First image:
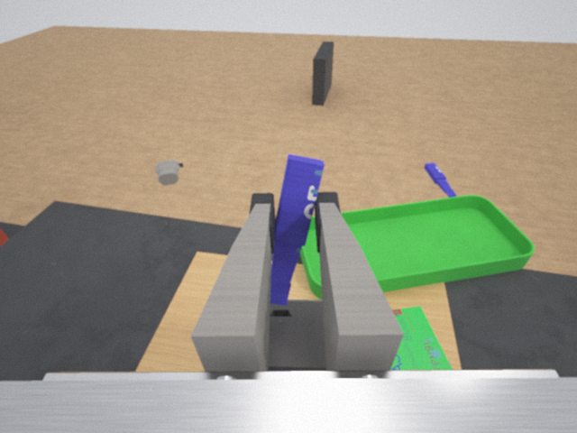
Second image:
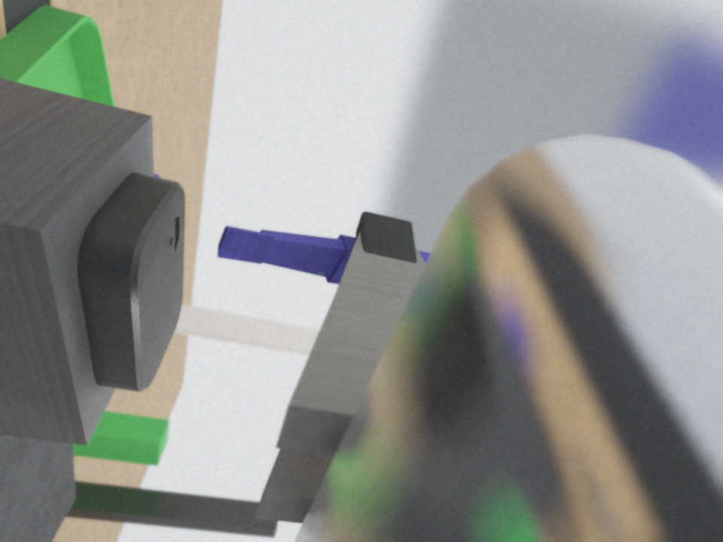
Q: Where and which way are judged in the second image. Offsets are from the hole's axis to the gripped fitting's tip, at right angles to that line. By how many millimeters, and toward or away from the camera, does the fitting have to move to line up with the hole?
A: 2.7 mm away from the camera.

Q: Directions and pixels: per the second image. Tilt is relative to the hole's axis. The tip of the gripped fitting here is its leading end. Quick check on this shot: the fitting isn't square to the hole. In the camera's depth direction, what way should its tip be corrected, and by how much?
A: Away from the camera, 21.6°

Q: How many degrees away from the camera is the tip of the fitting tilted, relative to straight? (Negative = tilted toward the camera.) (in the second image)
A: -21.6°

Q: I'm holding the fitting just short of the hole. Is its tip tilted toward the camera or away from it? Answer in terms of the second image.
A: Toward the camera.

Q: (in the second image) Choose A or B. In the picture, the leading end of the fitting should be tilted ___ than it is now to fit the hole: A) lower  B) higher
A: B

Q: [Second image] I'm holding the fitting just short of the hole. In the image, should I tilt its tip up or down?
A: Up

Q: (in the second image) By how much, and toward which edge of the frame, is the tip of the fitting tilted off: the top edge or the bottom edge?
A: 1.9° toward the bottom edge
